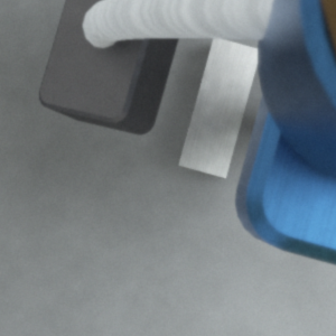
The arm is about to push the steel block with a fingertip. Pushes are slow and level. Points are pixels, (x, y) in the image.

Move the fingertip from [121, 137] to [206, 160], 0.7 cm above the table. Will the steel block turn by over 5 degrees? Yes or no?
Yes
